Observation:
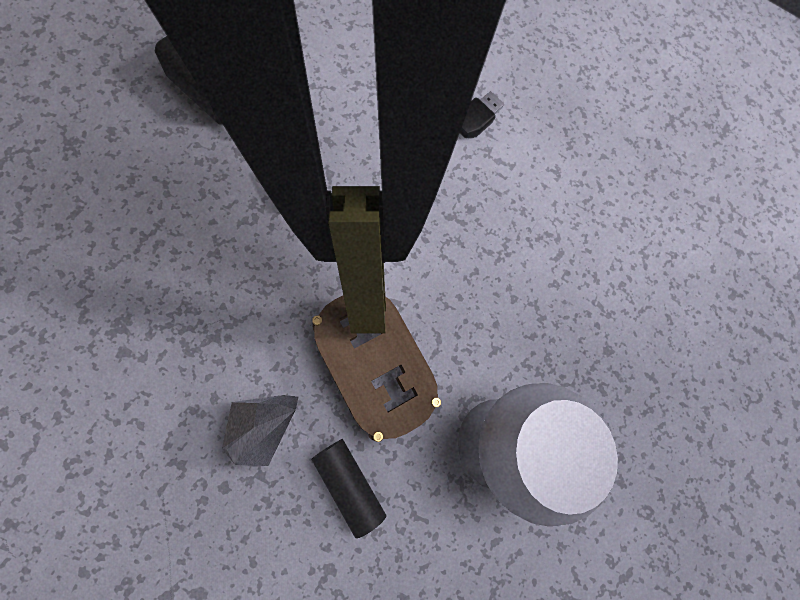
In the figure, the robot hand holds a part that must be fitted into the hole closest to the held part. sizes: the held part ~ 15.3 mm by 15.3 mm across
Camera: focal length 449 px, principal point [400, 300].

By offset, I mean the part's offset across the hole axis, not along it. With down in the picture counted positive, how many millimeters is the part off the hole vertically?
-1.6 mm
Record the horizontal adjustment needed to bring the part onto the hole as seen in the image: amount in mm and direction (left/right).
2.7 mm left
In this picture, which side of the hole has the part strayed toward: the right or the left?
It has strayed toward the right.
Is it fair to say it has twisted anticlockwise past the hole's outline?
No
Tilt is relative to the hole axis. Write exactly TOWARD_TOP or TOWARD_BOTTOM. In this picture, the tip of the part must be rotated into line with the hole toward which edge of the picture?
TOWARD_TOP
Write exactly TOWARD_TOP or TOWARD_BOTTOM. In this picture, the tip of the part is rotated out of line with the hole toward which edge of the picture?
TOWARD_BOTTOM
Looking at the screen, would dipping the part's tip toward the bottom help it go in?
No
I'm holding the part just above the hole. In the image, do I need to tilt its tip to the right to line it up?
No
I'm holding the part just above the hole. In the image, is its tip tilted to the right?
Yes
